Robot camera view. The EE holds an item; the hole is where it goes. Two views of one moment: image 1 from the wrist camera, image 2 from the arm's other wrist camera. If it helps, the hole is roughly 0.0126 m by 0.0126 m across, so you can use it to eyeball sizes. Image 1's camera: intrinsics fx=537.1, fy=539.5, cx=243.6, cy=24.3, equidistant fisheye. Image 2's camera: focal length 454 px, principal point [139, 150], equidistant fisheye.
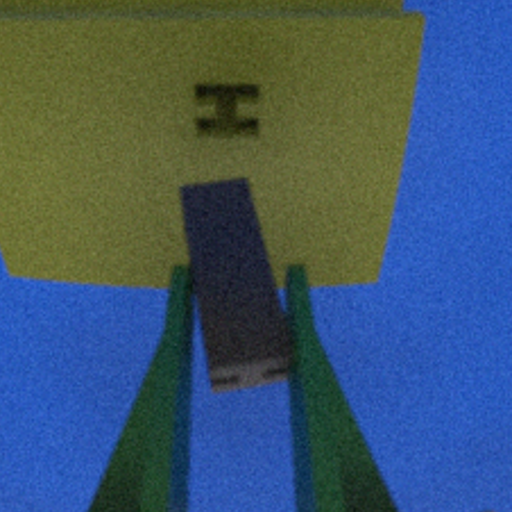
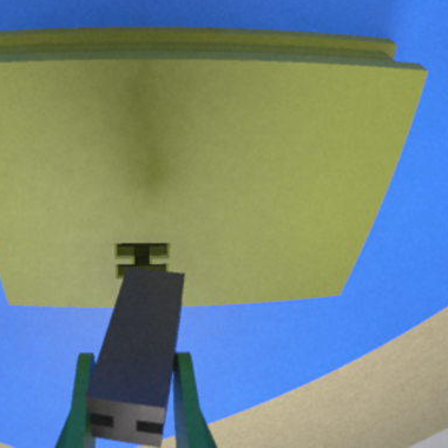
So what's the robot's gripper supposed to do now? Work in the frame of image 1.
Swing the item's rear end 11° left and 12° towards the camera, pivoting on its tip. Move the item 2 mm right and 9 mm towards the camera. Then push it straight in.
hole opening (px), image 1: [226, 113]
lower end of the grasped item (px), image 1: [213, 201]
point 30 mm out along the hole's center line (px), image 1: [224, 214]
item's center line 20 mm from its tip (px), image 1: [233, 297]
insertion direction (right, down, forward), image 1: [-0.02, -0.37, 0.93]
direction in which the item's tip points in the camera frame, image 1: [-0.19, -0.56, 0.81]
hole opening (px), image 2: [142, 261]
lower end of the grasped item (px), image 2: [154, 292]
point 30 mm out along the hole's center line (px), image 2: [144, 366]
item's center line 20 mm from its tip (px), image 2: [139, 361]
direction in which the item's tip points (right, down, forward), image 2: [0.16, -0.38, 0.91]
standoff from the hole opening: 17 mm
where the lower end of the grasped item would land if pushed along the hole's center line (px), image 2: [151, 236]
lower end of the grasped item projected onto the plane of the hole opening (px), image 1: [216, 149]

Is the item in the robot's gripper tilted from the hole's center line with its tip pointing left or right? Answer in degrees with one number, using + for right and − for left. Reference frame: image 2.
10

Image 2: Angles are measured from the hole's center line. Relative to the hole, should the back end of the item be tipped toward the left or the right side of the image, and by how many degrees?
Toward the right side, 10 degrees
